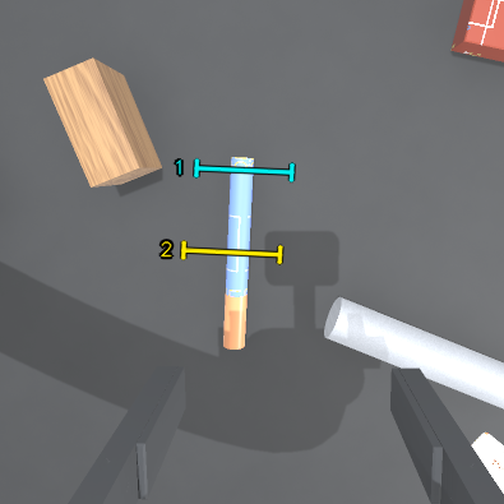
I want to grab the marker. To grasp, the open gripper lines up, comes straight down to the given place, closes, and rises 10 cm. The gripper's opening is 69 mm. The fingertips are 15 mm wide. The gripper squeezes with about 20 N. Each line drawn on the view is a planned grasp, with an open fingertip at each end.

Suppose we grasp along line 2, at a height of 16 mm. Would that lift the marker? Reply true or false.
false
